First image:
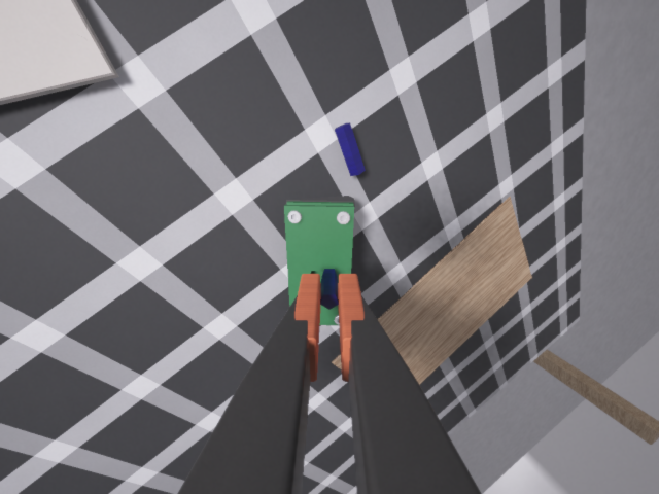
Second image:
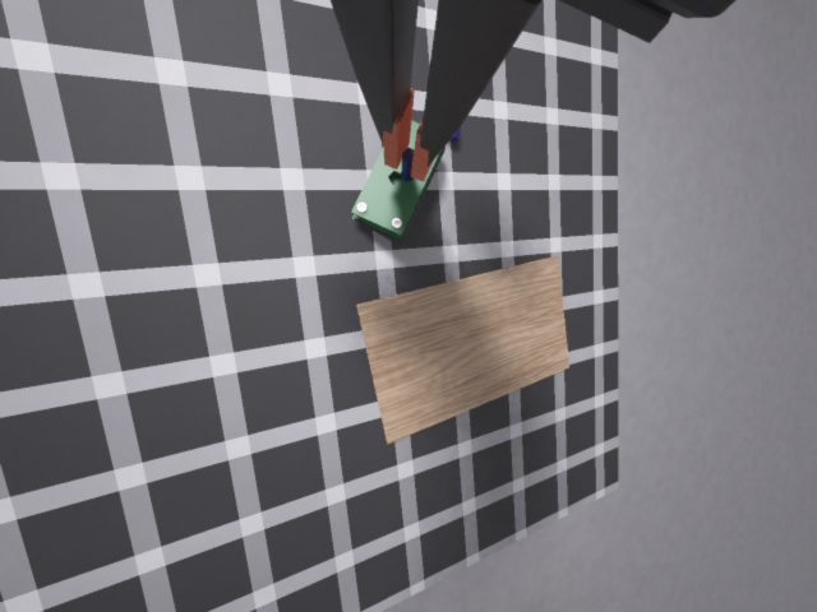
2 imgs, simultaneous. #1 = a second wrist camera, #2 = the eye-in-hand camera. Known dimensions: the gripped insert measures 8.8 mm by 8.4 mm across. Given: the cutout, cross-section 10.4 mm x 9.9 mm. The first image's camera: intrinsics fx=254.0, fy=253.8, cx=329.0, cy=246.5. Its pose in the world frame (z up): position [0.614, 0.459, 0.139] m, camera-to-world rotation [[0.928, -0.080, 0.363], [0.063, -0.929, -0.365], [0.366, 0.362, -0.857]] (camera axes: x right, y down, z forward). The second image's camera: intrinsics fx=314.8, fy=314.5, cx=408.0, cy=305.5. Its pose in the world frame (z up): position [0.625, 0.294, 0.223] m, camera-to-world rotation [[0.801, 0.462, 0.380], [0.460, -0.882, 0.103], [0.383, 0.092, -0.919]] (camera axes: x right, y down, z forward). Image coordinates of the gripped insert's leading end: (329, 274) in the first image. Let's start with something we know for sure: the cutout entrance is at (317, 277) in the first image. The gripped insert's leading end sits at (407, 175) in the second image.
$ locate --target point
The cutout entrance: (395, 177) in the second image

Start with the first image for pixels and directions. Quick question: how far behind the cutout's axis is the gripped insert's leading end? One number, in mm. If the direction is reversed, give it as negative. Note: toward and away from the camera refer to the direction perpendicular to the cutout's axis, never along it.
-4.3
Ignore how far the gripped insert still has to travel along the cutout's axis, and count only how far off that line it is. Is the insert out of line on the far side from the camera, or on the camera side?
On the camera side, 4.3 mm.
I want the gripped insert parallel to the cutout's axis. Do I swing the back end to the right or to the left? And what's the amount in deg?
Left, 2°
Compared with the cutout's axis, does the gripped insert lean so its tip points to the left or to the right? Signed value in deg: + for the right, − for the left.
-2
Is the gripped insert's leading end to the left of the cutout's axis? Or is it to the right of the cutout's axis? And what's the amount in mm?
Right, 6.8 mm
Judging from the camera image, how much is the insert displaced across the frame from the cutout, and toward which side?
6.8 mm toward the right
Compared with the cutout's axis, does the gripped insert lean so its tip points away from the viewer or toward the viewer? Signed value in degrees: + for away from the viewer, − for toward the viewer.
0
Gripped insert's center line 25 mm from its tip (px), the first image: (329, 300)
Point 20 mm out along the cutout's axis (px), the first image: (314, 297)
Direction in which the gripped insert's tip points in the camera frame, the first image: [0.00, -0.39, 0.92]
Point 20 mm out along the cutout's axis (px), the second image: (395, 162)
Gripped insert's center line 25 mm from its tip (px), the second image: (410, 155)
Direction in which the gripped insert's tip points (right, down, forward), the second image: [-0.05, 0.06, 1.00]
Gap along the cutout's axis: 2.4 mm
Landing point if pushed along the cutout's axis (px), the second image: (407, 177)
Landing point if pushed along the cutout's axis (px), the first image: (329, 272)
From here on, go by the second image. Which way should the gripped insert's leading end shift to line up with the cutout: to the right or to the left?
Left
